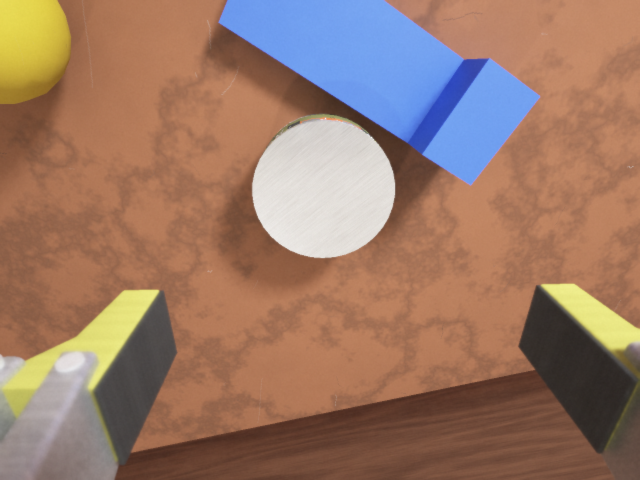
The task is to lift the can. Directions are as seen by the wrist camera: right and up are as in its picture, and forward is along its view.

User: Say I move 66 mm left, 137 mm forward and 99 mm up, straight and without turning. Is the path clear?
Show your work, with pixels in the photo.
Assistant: Path of the gripper's tip: (350, 319) to (231, 120)
Height above the table: 163 mm to -4 mm
After 139 mm, a finger hits the can at (332, 160).
Answer: No
